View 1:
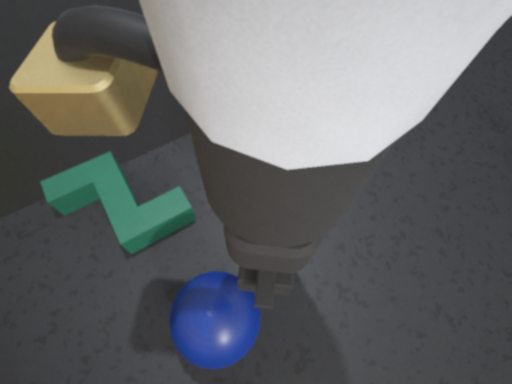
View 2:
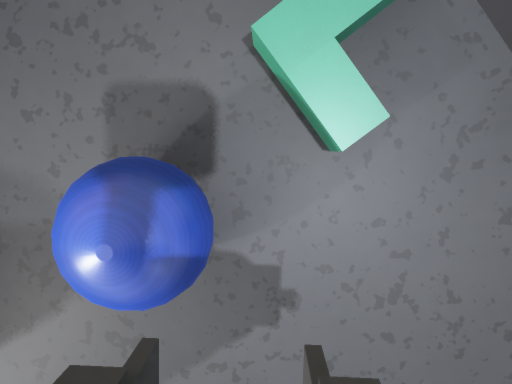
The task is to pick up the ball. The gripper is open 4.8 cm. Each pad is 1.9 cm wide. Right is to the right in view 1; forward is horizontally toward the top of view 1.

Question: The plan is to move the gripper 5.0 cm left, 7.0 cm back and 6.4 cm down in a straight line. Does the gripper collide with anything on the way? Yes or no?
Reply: Yes
